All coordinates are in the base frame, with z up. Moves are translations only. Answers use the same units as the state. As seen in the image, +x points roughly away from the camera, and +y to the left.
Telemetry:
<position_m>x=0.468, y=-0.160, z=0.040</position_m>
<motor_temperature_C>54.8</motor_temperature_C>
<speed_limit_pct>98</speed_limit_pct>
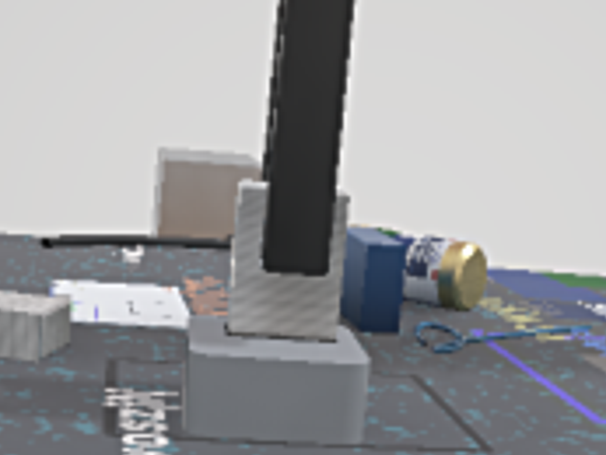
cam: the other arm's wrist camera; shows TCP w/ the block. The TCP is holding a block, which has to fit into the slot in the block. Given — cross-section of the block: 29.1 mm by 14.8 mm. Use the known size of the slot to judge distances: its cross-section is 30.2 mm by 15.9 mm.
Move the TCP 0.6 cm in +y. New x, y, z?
x=0.468, y=-0.154, z=0.040
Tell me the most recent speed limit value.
98%
